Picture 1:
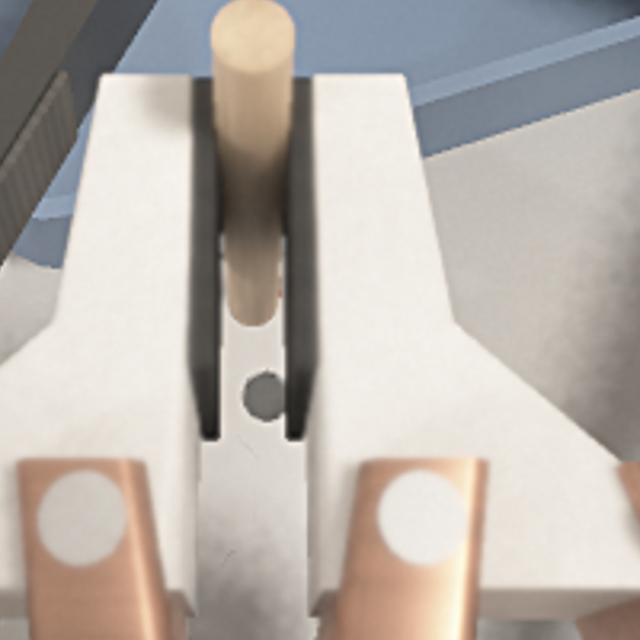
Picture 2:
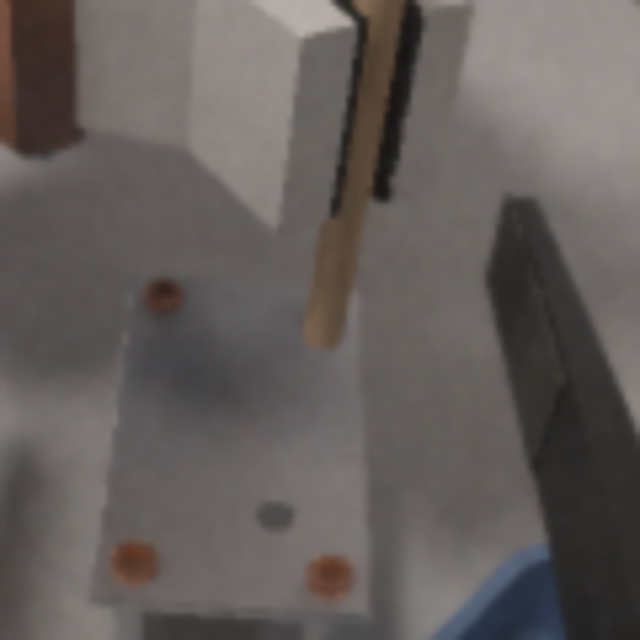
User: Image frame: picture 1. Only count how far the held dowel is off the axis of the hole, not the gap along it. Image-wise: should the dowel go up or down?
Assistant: Down
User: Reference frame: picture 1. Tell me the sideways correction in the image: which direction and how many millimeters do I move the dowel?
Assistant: Right, 1.6 mm
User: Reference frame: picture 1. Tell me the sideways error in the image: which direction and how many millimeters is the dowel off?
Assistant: Left, 1.6 mm
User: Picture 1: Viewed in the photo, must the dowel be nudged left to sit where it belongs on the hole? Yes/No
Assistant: No
